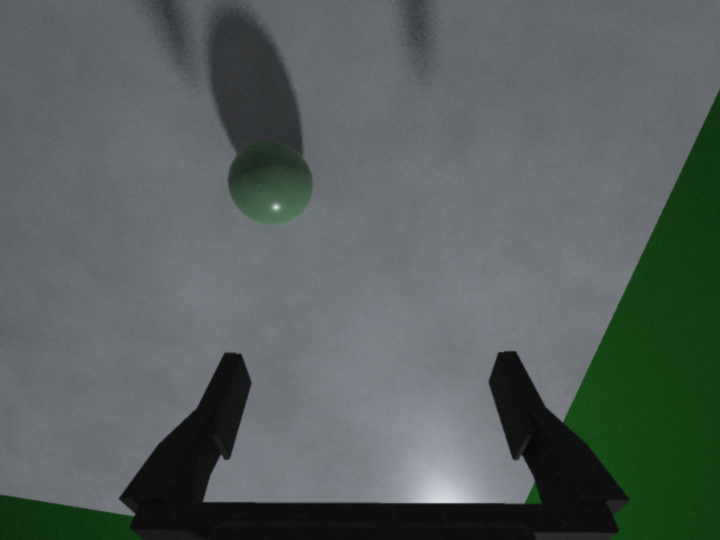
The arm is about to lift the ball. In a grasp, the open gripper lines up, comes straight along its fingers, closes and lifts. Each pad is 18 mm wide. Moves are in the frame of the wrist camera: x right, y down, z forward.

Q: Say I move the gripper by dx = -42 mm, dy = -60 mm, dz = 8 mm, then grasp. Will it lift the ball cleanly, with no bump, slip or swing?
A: No

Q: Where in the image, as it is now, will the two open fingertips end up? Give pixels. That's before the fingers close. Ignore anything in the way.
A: (146, 209) and (376, 206)

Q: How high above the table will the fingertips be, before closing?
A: 41 mm

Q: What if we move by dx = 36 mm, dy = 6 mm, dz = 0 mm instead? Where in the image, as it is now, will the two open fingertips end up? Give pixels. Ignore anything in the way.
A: (343, 384) and (589, 383)

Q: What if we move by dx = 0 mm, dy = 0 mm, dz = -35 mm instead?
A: (206, 403) and (541, 402)

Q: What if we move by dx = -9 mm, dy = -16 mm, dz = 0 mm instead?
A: (222, 325) and (467, 323)

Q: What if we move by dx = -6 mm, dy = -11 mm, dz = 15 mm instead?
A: (243, 330) and (463, 329)
